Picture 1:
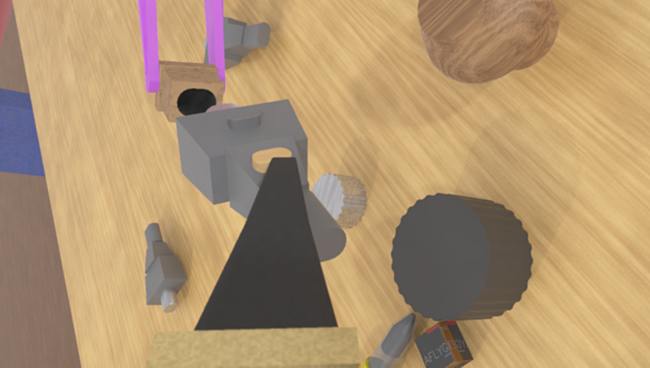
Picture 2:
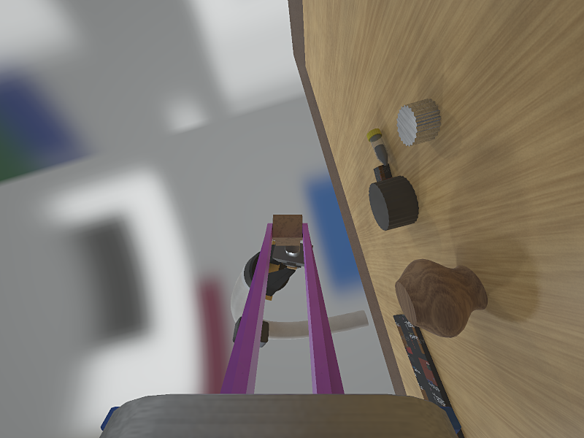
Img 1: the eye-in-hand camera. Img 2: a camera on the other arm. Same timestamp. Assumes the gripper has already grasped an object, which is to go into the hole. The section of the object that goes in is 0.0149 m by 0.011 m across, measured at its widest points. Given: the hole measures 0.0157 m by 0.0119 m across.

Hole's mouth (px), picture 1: (196, 103)
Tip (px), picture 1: (222, 117)
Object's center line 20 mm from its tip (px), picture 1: (239, 141)
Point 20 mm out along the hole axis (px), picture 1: (209, 120)
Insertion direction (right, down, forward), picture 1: [-0.39, -0.43, 0.81]
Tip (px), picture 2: (292, 247)
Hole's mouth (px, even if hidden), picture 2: (288, 236)
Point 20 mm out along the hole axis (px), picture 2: (288, 243)
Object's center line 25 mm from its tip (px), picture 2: (293, 253)
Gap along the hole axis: 24 mm
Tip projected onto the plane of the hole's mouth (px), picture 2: (292, 239)
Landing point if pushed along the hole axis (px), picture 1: (207, 96)

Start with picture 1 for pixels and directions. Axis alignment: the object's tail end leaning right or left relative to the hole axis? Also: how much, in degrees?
1.2 degrees right

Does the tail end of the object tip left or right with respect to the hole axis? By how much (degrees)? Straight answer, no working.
1.2 degrees right

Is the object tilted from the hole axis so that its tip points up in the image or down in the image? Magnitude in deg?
3.6 degrees up

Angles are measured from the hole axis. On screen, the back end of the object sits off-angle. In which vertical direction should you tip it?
Up

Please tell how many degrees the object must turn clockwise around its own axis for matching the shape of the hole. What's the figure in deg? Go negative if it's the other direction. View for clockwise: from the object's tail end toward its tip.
11.4

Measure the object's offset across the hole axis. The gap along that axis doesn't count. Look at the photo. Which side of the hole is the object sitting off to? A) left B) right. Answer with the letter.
B

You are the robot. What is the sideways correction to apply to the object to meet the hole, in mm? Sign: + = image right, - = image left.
-4 mm

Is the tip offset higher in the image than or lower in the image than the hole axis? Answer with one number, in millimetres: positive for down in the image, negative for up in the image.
-2

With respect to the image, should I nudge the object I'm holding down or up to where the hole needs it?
down

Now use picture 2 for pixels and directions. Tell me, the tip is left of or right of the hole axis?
Right

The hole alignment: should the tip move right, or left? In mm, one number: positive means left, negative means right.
4
